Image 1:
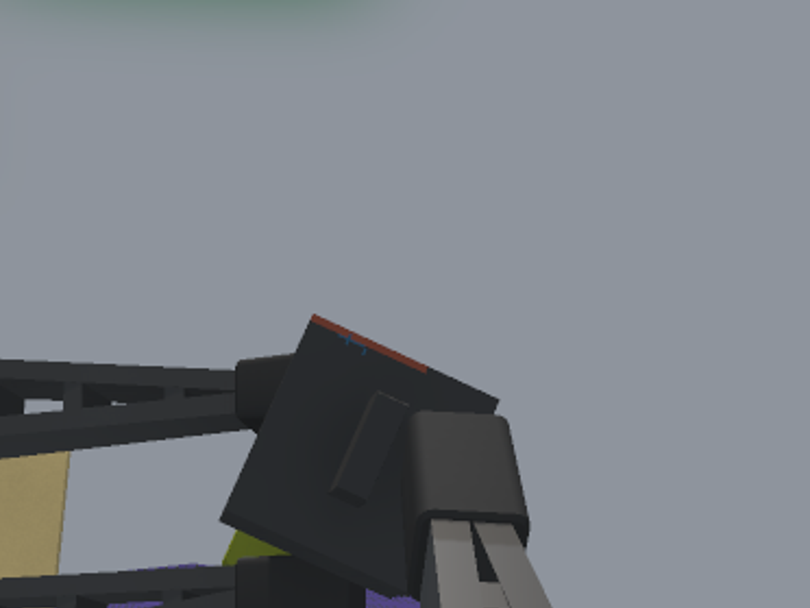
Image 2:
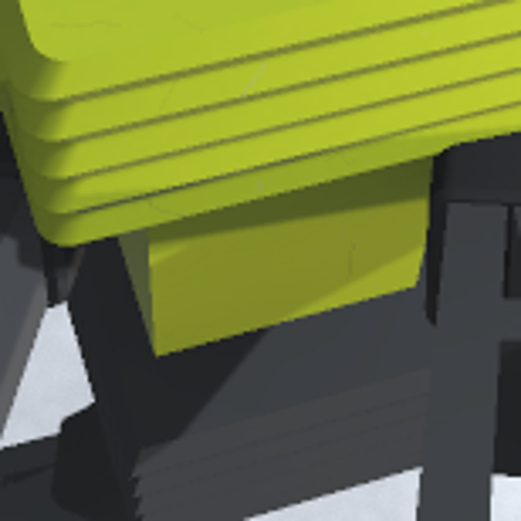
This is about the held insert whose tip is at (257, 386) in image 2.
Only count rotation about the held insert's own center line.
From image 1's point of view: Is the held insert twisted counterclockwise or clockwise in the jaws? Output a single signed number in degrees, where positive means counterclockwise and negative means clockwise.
-24
